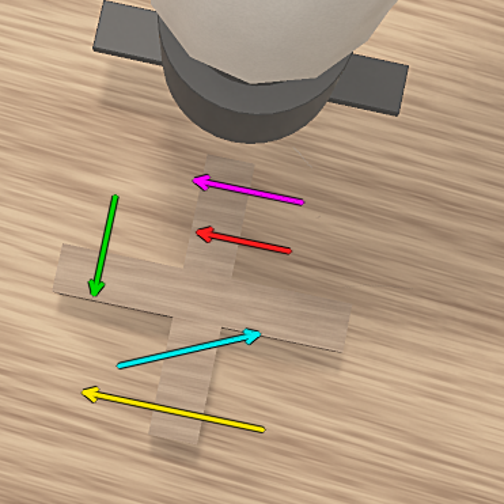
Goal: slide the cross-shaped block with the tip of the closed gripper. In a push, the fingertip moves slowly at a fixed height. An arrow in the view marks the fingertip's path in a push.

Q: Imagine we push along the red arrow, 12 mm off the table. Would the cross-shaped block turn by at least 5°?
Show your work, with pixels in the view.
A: The push goes from [288, 251] to [199, 232].
In the view, it goes mostly left.
The center of mass is at [202, 299].
The push's line passes above the center of mass.
Pushing left, above the center of mass, turns it counterclockwise.
Answer: Yes
